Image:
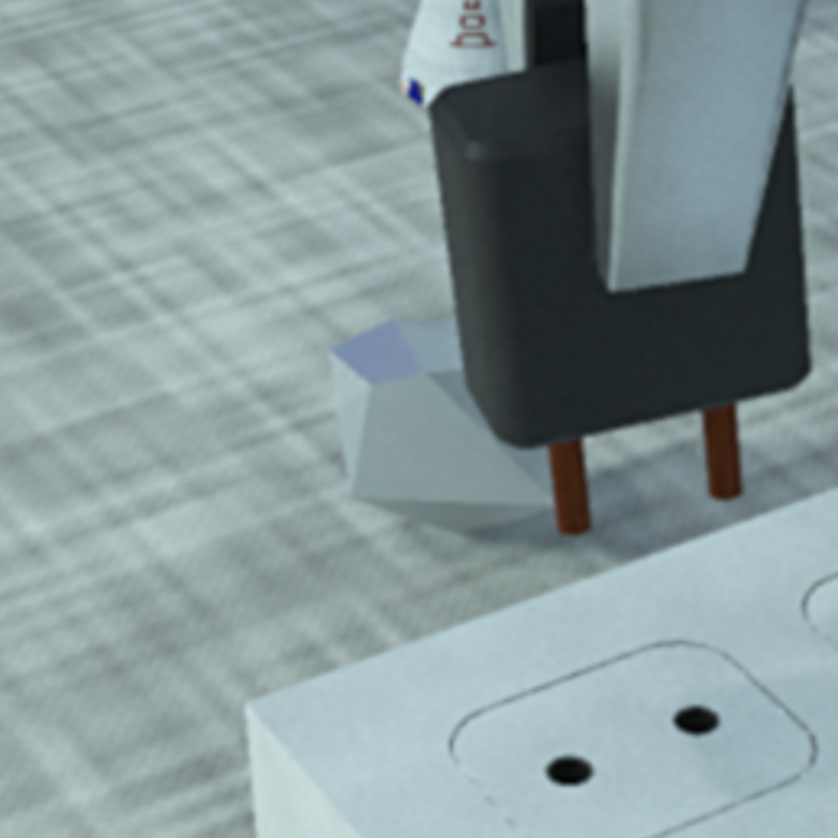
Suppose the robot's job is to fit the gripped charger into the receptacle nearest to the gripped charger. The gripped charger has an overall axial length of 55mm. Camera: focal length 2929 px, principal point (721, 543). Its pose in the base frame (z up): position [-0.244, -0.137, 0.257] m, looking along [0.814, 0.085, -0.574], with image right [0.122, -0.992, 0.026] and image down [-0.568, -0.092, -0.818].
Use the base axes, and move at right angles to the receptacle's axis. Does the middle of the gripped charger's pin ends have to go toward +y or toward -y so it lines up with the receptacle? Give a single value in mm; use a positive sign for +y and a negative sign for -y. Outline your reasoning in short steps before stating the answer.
Move to the right ≈ -1.7 mm, along [0.14, -0.99, 0.00]
Move further from the camera ≈ -1.4 mm, along [0.99, 0.14, 0.00]
y: -1.7 × -0.99 + -1.4 × 0.14 = 1.5 mm
Answer: 1.5

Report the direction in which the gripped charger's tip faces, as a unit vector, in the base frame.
[-0.05, -0.11, -0.99]

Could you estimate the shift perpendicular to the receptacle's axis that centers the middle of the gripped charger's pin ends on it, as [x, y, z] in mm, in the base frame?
[-1.6, 1.5, 0.0]

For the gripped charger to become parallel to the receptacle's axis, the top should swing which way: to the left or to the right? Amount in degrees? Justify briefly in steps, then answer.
Tip at (651, 512)
20 mm back along its center line: (636, 364)
If it were straight, that would be at (653, 369)
The difference has a component of 16.9 px to the left
At about 8.63 px/mm, that's 16.9 / 8.63 = 2.0 mm
Its top leans asin(2.0 / 20) = 6° that way, so its tip points to the right
Answer: Right, 6 degrees

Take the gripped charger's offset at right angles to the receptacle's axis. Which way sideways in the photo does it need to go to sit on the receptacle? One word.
left

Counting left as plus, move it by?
1.7 mm

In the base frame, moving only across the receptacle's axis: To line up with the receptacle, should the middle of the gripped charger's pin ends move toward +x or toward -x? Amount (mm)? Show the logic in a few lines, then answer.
Move to the right ≈ -1.7 mm, along [0.14, -0.99, 0.00]
Move further from the camera ≈ -1.4 mm, along [0.99, 0.14, 0.00]
x: -1.7 × 0.14 + -1.4 × 0.99 = -1.6 mm
Answer: -x, 1.6 mm

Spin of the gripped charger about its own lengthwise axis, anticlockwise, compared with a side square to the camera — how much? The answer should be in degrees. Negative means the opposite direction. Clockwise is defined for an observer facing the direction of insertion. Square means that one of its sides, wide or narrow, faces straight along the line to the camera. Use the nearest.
15

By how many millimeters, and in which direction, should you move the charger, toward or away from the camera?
1.4 mm toward the camera

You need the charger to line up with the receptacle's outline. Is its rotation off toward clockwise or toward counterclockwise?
It's off toward clockwise.

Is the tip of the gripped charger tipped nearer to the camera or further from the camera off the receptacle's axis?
Nearer

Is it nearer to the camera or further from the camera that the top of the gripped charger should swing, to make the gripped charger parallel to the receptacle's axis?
Nearer
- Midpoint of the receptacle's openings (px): (633, 745)
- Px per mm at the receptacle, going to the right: 7.9
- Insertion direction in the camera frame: [-0.03, 0.82, 0.57]
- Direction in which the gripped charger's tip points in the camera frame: [0.07, 0.85, 0.52]
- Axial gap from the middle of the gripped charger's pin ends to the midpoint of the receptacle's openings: 34.7 mm
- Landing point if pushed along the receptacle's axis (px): (647, 738)
